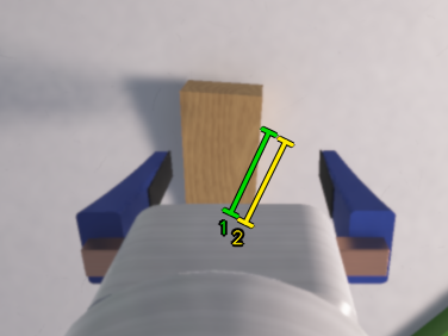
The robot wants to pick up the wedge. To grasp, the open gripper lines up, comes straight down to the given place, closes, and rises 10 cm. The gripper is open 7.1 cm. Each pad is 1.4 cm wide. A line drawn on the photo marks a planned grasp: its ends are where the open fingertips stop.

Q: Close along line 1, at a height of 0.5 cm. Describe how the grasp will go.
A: A finger hits the wedge on the way in.
